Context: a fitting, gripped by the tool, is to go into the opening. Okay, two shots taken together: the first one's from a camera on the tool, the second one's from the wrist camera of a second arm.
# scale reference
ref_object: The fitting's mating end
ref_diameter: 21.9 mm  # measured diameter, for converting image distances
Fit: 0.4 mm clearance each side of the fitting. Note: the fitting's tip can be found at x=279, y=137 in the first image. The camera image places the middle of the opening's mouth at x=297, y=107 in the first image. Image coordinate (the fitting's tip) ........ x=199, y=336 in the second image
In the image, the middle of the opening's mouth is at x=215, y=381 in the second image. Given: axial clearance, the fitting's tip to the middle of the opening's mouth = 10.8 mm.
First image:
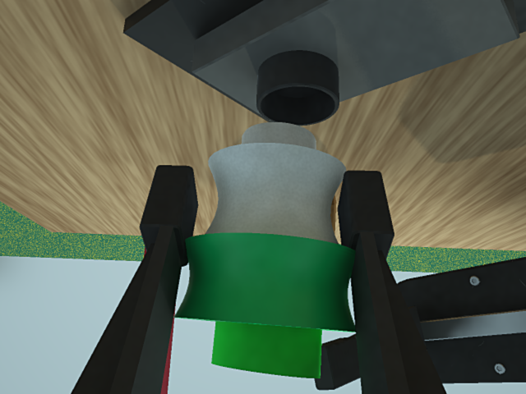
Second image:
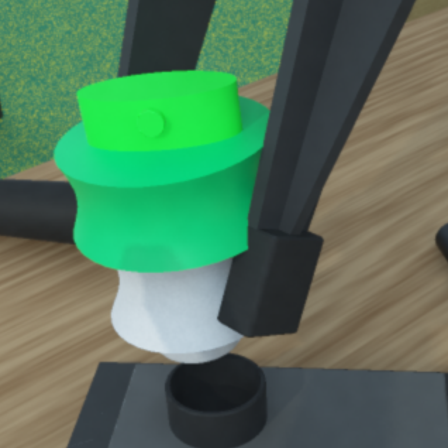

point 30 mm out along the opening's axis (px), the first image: x=296, y=200
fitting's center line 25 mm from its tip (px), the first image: x=273, y=219
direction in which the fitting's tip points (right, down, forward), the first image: [0.08, -0.96, 0.28]
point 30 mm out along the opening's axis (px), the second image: x=206, y=279
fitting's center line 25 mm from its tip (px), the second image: x=184, y=249
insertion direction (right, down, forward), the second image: [0.07, 0.83, 0.55]
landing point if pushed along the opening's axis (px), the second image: x=202, y=371
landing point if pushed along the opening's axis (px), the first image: x=279, y=105
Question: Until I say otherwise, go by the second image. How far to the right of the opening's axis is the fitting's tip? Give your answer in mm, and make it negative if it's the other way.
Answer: -3
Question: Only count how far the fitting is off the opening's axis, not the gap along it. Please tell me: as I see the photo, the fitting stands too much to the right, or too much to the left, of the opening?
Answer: Too much to the left
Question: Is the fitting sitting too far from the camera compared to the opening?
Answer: Yes
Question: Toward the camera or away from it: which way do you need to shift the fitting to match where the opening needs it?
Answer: Toward
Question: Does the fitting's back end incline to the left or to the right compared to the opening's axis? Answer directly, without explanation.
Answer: left
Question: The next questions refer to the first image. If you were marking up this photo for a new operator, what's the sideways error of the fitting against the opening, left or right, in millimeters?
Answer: Left, 5 mm
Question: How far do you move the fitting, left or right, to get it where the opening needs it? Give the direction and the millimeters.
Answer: 5 mm right
